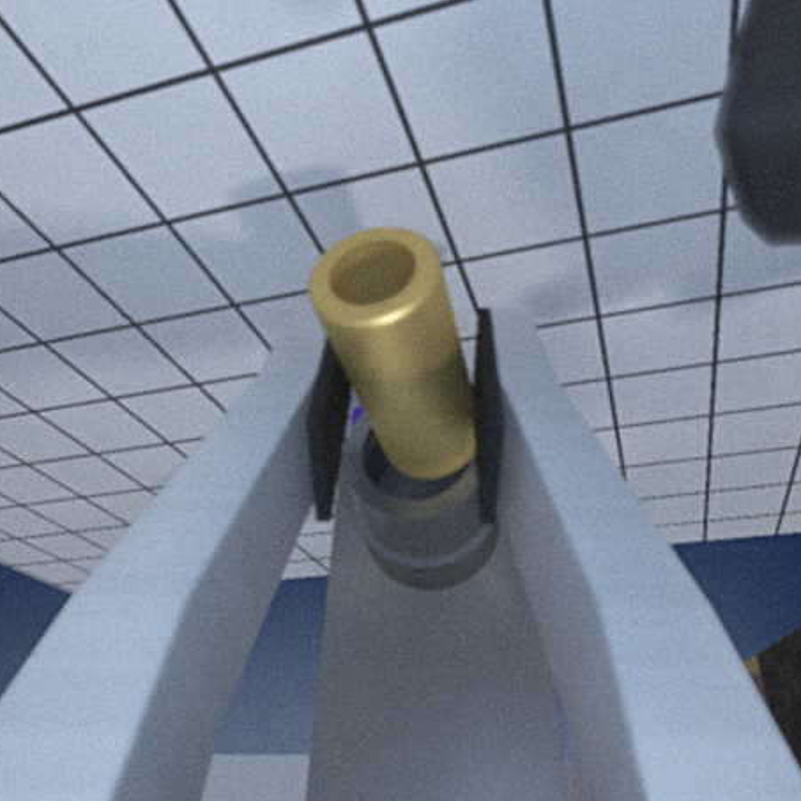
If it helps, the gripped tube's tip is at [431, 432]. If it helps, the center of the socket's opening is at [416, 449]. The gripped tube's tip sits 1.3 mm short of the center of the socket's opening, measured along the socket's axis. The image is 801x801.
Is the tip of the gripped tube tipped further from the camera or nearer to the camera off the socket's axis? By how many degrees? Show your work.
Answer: If it were straight, the gripped tube would be seen about 30° from end-on
It's seen about 33° from end-on
Its back end leans 33 - 30 = 3° further from the camera, so its tip points nearer to the camera
So: nearer, 3°
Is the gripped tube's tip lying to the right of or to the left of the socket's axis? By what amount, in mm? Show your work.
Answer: Tip at [431, 432], socket at [416, 449]
Gap along the axis ≈ 1.3 mm
Pushed straight in, it lands at [432, 435]
Its miss has a component of 18.1 px to the right
Scale that way ≈ 4.82 px/mm
Offset = 18.1 / 4.82 = 3.8 mm
So: right, 3.8 mm
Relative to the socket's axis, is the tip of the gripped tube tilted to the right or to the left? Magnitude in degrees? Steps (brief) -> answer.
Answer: Tip at [431, 432]
30 mm back along its center line: [399, 344]
If it were straight, that would be at [416, 346]
The difference has a component of 17.0 px to the left
At about 5.8 px/mm, that's 17.0 / 5.8 = 2.9 mm
Its back end leans asin(2.9 / 30) = 6° that way, so its tip points to the right
So: right, 6°
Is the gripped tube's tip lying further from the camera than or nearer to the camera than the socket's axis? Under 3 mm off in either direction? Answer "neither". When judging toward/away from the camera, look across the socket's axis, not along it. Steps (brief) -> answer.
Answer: Tip at [431, 432], socket at [416, 449]
Gap along the axis ≈ 1.3 mm
Pushed straight in, it lands at [432, 435]
Its miss has a component of 10.1 px further from the camera
Scale that way ≈ 4.23 px/mm
Offset = 10.1 / 4.23 = 2.4 mm
So: neither
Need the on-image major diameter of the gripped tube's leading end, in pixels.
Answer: 101 px
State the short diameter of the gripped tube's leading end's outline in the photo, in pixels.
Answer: 85 px
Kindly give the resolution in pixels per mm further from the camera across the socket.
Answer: 4.3
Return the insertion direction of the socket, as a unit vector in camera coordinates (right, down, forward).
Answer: [0.08, 0.59, 0.81]
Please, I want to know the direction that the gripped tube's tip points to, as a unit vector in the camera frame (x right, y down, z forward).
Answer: [0.18, 0.60, 0.78]
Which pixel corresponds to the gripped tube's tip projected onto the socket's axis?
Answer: [415, 446]
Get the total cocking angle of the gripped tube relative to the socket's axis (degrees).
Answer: 6°
